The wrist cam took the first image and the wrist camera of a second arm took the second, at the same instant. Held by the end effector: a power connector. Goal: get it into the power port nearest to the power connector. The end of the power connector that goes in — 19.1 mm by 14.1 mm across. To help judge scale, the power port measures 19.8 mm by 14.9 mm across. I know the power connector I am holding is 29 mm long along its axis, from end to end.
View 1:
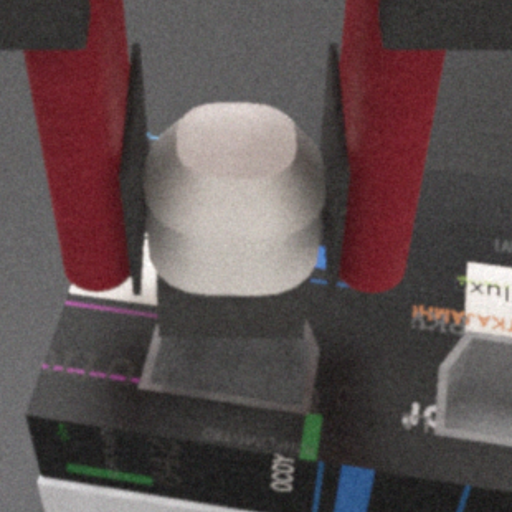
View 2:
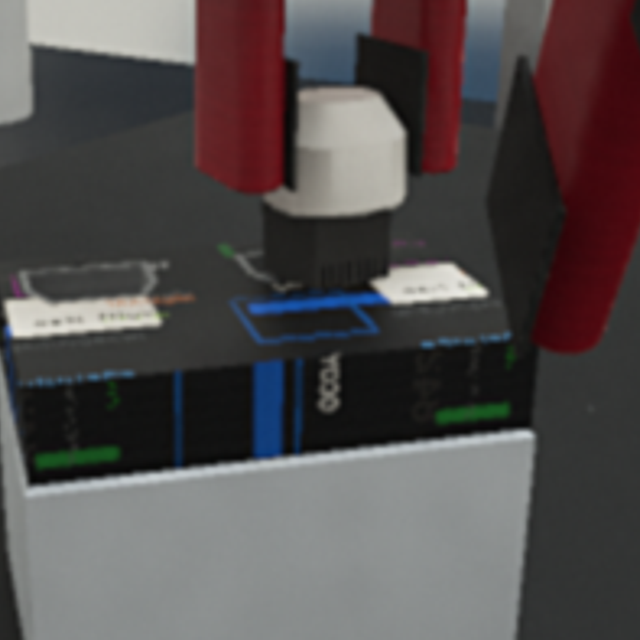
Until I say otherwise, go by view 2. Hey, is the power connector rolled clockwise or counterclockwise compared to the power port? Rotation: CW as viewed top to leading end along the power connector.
Counterclockwise
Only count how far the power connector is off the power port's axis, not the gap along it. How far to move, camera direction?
6.6 mm away from the camera.
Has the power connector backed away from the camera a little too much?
No
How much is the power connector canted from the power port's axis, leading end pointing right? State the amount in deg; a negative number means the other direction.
+1.5
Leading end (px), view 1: [231, 296]
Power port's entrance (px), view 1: [234, 348]
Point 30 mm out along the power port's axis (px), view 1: [236, 187]
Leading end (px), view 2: [332, 272]
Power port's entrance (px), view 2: [308, 265]
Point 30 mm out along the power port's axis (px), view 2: [312, 91]
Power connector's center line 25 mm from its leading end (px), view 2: [333, 123]
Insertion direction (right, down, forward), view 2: [0.00, 0.93, 0.37]
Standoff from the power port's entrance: 0.0012 m
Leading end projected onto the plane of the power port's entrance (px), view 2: [332, 279]
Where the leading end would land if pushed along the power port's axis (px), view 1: [231, 301]
